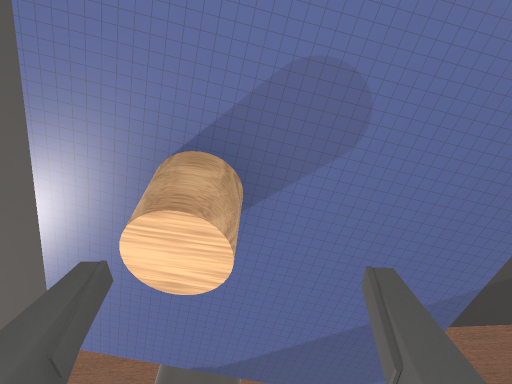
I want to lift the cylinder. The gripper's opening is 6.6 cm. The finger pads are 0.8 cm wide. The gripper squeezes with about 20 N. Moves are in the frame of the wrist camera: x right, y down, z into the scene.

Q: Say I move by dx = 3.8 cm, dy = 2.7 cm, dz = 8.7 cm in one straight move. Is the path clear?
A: Yes.

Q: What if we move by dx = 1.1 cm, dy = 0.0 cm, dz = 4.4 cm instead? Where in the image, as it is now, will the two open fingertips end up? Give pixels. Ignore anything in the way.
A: [185, 245] and [357, 248]

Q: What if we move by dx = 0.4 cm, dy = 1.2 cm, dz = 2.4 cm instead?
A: [153, 291] and [354, 296]

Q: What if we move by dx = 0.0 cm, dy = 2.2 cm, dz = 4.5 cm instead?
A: [157, 300] and [328, 304]
